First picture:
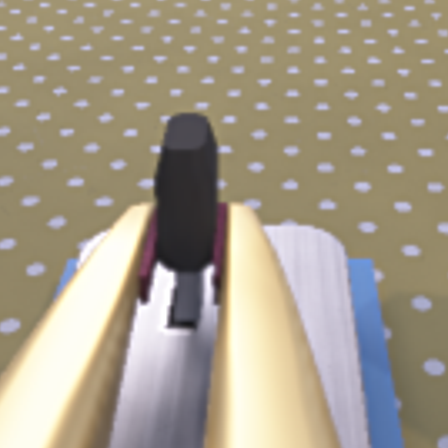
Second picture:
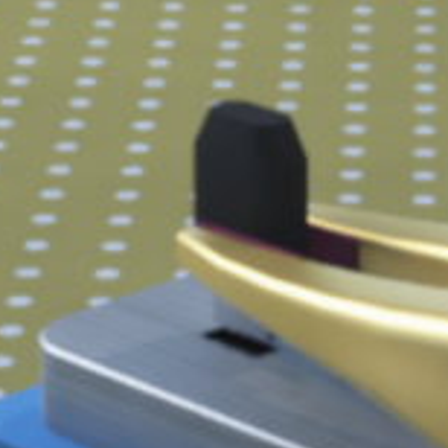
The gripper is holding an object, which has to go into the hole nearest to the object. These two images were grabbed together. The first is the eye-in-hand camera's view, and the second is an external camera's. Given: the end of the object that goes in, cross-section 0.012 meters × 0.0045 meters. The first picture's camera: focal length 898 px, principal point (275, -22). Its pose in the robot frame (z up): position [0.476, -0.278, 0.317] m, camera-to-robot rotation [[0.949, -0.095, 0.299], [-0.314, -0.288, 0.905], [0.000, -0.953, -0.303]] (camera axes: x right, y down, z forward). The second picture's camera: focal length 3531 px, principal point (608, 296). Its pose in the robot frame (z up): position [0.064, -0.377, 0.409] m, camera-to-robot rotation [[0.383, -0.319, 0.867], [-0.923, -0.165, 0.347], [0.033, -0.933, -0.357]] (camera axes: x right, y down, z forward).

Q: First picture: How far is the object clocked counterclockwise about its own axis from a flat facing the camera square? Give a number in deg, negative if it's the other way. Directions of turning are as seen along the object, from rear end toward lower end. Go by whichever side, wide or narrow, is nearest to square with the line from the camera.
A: -6

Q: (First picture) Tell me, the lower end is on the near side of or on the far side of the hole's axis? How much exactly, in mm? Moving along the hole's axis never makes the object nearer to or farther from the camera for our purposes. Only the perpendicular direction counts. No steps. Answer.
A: 0.7 mm to the near side

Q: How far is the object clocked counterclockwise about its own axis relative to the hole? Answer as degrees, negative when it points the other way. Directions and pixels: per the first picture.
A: 0

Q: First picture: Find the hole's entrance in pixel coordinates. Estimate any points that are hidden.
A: (181, 306)

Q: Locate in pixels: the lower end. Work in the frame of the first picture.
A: (191, 299)

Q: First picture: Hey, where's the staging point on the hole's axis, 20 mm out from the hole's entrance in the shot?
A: (178, 211)

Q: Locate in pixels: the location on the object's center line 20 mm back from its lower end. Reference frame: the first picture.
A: (188, 203)

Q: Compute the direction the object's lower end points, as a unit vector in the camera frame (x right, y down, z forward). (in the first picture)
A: [0.00, 0.95, 0.30]

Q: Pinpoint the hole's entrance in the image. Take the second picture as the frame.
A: (239, 342)

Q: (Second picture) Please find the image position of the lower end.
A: (250, 328)

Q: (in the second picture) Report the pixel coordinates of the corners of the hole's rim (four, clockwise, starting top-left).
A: (198, 335), (223, 326), (280, 348), (256, 357)

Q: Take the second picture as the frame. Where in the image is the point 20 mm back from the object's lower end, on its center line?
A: (250, 203)

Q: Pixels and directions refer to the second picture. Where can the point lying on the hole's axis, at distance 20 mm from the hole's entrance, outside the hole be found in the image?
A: (238, 217)

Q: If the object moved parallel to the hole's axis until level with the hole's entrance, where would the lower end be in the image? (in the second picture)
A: (250, 339)

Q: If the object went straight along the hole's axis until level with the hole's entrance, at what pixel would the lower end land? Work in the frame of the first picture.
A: (192, 308)
